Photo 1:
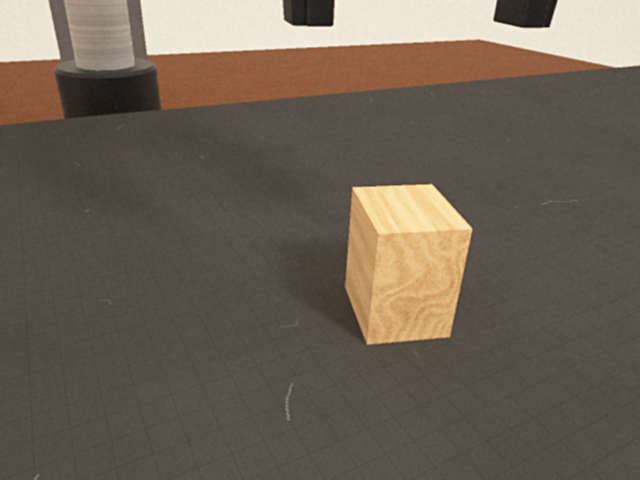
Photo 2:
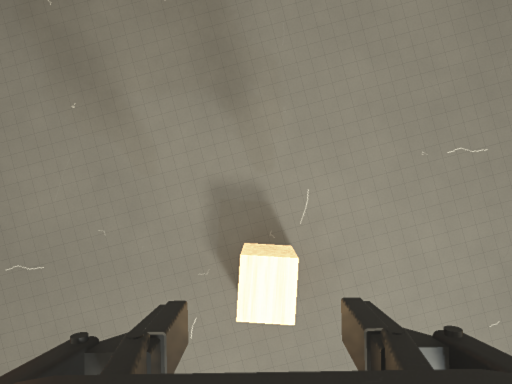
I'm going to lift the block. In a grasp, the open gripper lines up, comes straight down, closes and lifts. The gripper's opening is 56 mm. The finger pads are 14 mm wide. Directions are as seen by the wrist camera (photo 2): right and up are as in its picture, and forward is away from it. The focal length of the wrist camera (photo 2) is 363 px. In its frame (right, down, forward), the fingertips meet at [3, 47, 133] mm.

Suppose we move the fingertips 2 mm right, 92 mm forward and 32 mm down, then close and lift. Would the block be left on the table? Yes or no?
Yes

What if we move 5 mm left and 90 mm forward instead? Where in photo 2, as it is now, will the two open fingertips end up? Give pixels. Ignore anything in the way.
[207, 270] and [298, 268]

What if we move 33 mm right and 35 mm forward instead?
[273, 295] and [394, 292]

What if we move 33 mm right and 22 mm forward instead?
[274, 303] and [405, 300]

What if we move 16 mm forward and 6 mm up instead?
[195, 293] and [331, 290]
